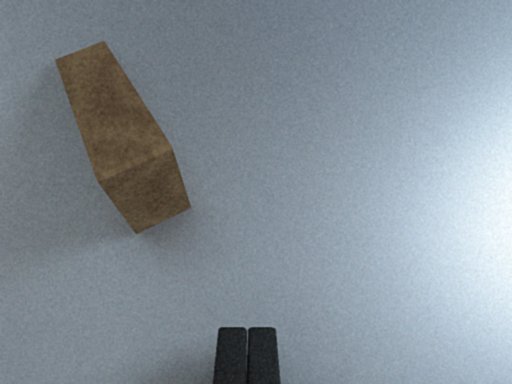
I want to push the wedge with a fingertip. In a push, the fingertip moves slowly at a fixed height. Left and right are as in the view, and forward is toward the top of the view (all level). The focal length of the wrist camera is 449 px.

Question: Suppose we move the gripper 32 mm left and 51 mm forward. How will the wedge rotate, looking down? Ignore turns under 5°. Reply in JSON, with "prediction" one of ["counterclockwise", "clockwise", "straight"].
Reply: {"prediction": "straight"}
